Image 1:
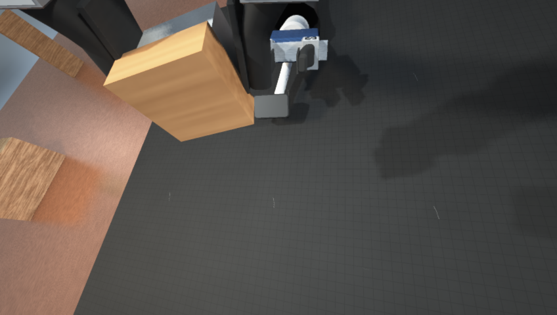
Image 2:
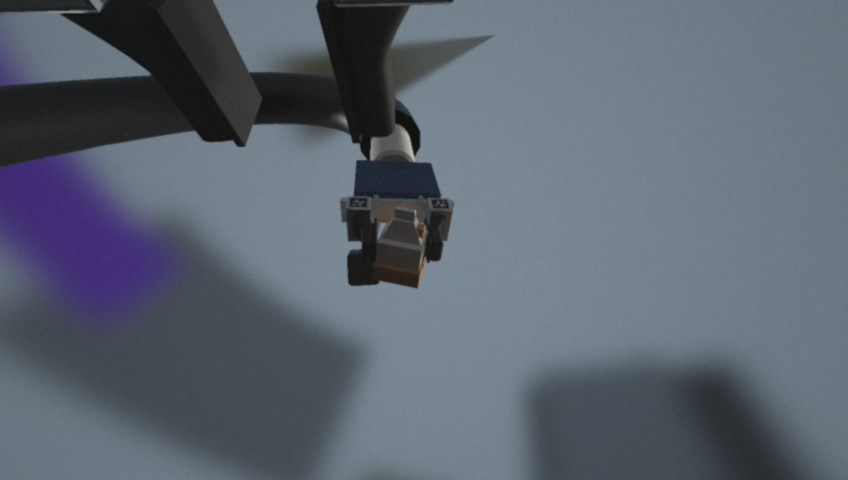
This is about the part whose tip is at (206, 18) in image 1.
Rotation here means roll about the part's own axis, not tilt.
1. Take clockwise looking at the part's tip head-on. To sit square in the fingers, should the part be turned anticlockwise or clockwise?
Anticlockwise
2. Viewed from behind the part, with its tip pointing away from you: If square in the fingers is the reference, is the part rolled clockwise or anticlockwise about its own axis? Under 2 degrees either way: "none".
Anticlockwise
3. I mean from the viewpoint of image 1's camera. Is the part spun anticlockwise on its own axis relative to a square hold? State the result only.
Yes
